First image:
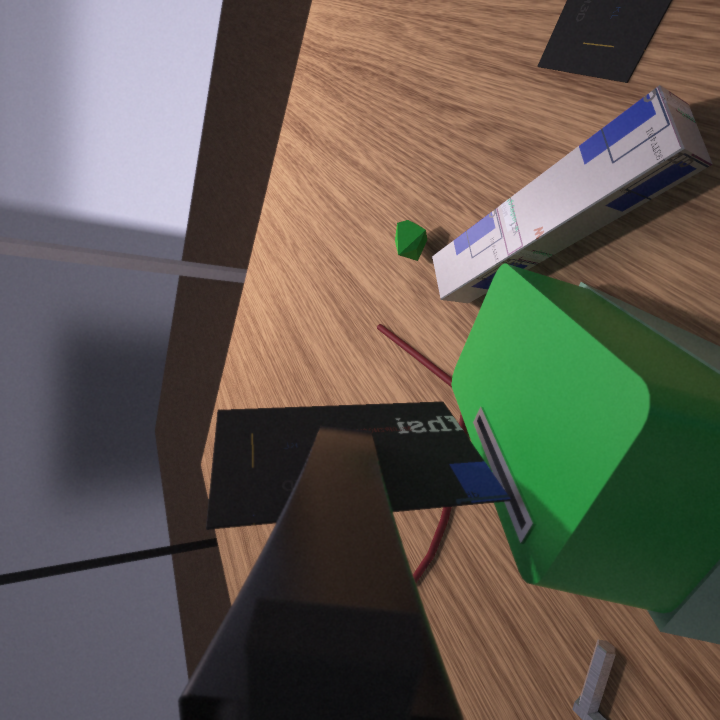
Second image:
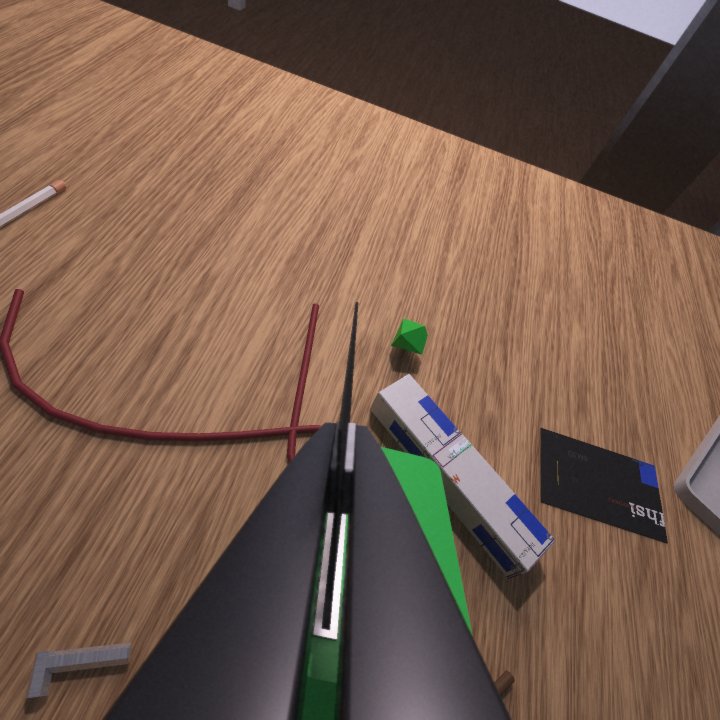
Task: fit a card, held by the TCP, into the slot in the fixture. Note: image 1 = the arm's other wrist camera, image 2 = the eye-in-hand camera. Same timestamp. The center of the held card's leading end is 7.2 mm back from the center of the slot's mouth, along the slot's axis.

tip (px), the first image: [472, 444]
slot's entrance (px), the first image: [497, 463]
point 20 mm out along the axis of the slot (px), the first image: [440, 449]
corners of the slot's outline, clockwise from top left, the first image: [479, 414], [526, 523], [521, 530], [476, 420]
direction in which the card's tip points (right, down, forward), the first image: [0.97, -0.01, 0.23]
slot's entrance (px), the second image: [332, 557]
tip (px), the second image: [339, 528]
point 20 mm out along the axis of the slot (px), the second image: [346, 520]
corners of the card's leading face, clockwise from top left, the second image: [344, 474], [346, 474], [333, 596], [330, 596]
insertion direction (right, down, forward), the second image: [-0.26, 0.86, 0.43]
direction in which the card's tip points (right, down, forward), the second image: [-0.06, 0.77, 0.63]
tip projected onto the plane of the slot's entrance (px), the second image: [334, 541]
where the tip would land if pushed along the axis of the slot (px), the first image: [491, 448]

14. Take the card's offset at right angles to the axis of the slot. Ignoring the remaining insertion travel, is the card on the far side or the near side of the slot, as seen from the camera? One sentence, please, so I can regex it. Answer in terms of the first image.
It is on the far side.

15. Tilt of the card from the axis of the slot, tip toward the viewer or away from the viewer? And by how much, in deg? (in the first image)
5 deg away

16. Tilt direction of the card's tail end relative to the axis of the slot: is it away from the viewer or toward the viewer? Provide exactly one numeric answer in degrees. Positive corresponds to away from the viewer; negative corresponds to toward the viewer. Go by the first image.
-5

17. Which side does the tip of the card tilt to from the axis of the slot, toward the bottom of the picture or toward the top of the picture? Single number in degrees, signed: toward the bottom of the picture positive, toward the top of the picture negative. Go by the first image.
-16

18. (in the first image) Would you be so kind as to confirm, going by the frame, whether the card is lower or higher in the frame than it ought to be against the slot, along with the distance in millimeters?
Higher, 4 mm

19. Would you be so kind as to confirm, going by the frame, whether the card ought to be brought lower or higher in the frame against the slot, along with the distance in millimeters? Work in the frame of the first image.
Lower, 4 mm
